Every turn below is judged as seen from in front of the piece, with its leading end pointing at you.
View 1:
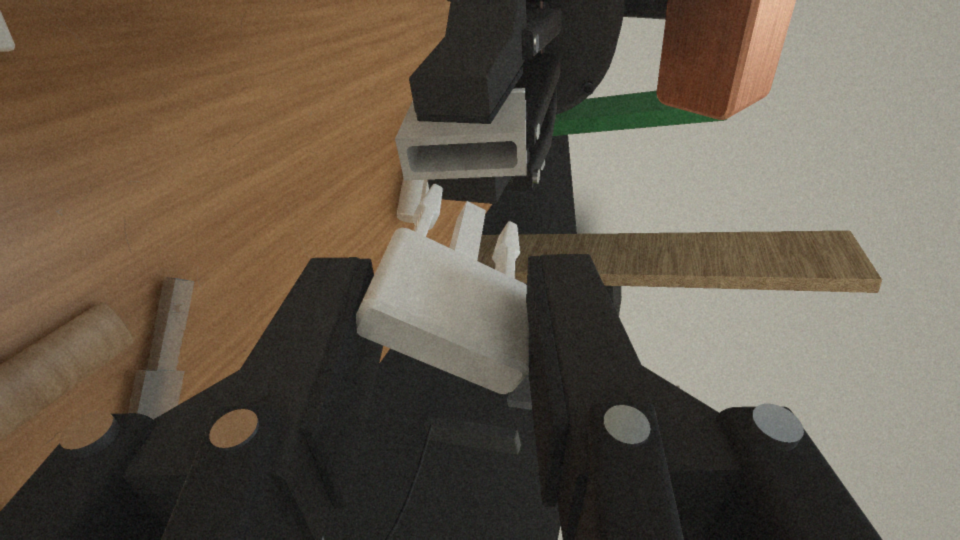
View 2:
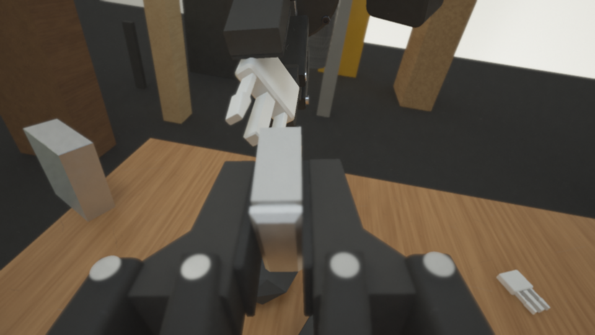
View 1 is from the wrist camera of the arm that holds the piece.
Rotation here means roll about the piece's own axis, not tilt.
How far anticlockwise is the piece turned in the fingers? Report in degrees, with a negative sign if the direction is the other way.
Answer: 28
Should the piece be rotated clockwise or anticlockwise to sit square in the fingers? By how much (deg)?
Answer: 28 deg clockwise
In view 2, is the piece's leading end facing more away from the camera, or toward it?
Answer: Toward
